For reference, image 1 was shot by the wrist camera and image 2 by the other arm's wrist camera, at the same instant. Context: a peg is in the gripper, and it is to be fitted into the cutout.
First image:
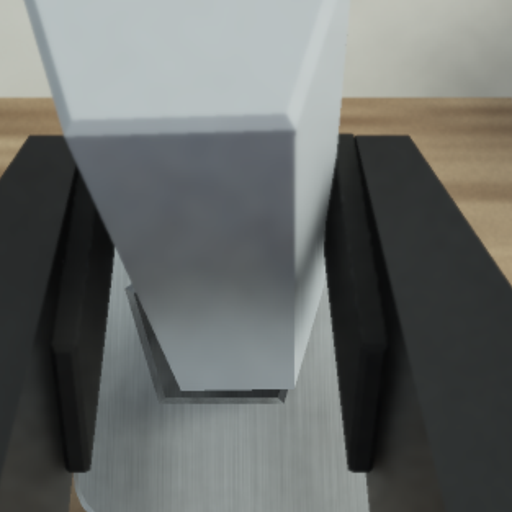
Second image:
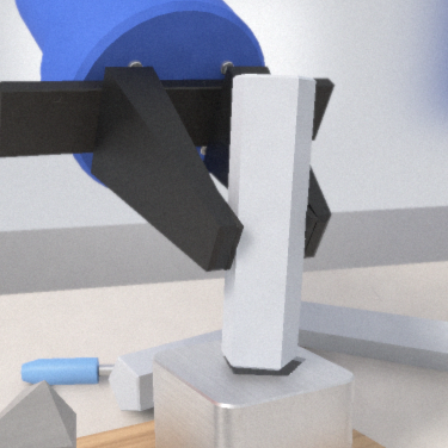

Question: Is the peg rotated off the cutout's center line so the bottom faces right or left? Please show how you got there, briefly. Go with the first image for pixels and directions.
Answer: Bottom at (236, 315)
50 mm back along its center line: (212, 175)
If it were straight, that would be at (244, 174)
The difference has a component of 32.2 px left
At about 10.84 px/mm, that's 32.2 / 10.84 = 3.0 mm
Its rear end leans asin(3.0 / 50) = 3° that way, so its bottom points right
So: Right
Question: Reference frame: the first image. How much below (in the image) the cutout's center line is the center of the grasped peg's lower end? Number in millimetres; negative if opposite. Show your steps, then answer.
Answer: Bottom at (236, 315), cutout at (221, 319)
Gap along the axis ≈ 1.4 mm
Pushed straight in, it lands at (236, 317)
Its miss has a component of 1.6 px up in the image
Scale that way ≈ 7.35 px/mm
Offset = 1.6 / 7.35 = 0.2 mm
So: -0.2
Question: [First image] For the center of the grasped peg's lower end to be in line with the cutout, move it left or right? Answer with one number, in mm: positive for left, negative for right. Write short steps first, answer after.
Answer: Bottom at (236, 315), cutout at (221, 319)
Gap along the axis ≈ 1.4 mm
Pushed straight in, it lands at (236, 317)
Its miss has a component of 15.3 px right
Scale that way ≈ 7.48 px/mm
Offset = 15.3 / 7.48 = 2.0 mm
So: 2.0
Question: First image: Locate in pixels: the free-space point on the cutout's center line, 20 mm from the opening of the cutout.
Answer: (221, 275)
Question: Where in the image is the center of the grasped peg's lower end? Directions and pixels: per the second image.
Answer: (258, 359)
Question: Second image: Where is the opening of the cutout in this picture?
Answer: (263, 362)
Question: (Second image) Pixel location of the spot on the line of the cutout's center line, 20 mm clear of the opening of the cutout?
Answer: (263, 300)
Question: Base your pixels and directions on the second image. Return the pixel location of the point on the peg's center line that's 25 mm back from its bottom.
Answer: (262, 279)
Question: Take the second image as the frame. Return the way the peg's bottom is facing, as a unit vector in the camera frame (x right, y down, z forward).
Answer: [-0.04, 0.96, 0.26]
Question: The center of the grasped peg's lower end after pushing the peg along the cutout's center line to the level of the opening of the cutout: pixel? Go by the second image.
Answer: (257, 363)
